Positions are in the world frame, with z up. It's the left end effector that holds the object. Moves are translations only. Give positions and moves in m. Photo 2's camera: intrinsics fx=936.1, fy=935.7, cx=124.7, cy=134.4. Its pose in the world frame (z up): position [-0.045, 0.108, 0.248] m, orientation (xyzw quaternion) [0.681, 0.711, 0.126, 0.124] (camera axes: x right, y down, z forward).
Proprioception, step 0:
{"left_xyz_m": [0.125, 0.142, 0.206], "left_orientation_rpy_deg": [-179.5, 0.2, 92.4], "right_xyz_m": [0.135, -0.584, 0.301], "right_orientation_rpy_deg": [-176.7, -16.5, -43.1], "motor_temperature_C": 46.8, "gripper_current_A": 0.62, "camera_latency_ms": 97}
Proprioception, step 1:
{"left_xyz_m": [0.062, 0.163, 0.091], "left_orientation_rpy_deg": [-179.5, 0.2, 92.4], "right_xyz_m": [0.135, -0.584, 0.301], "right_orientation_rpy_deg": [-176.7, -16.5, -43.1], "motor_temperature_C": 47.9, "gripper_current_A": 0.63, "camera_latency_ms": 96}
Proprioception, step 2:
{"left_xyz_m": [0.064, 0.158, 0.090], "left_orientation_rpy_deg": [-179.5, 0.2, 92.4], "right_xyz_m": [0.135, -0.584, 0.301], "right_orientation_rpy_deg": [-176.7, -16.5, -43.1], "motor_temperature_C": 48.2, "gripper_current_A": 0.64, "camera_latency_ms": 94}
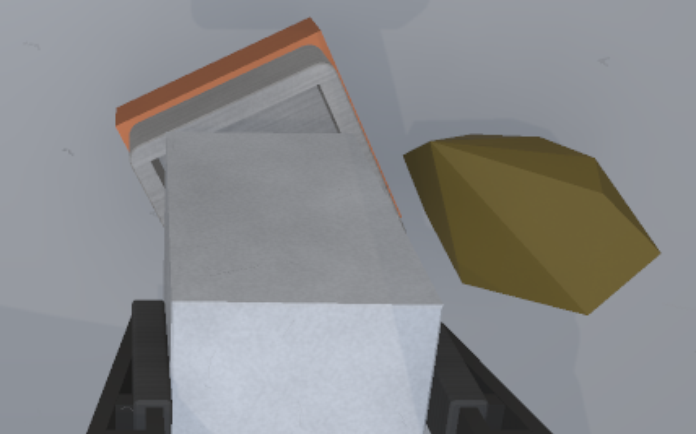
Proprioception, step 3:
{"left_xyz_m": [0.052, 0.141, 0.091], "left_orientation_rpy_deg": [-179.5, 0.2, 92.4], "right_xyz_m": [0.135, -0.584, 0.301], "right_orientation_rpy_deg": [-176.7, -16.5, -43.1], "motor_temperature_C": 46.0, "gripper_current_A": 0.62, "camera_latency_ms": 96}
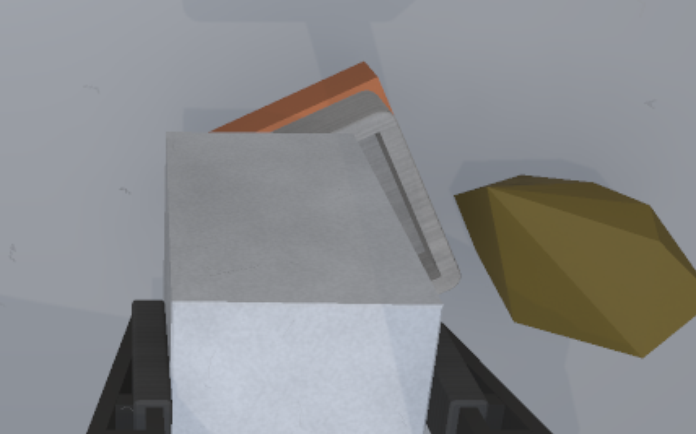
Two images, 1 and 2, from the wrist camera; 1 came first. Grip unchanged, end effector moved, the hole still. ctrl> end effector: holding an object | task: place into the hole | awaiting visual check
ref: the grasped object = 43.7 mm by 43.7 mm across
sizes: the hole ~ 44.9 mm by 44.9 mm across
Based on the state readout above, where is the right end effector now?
[0.135, -0.584, 0.301]
